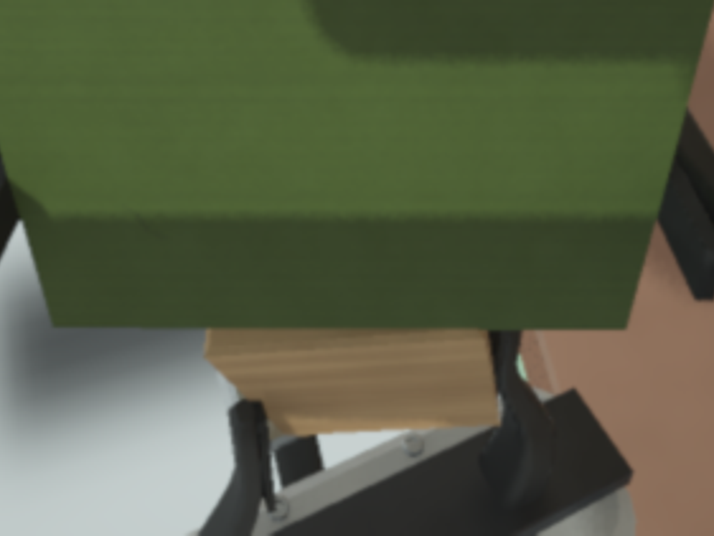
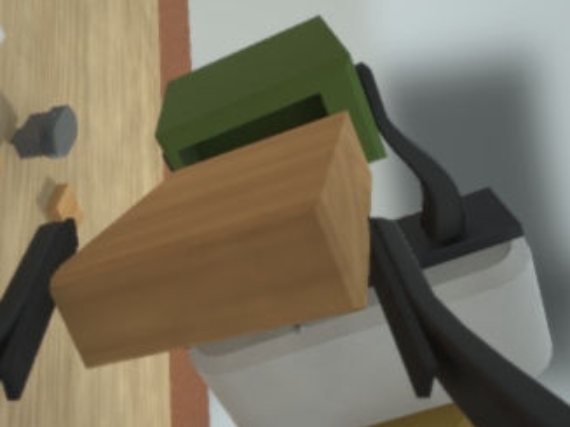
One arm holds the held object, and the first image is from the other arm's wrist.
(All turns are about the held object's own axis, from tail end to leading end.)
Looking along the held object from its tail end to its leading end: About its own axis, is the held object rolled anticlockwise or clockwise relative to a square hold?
Anticlockwise
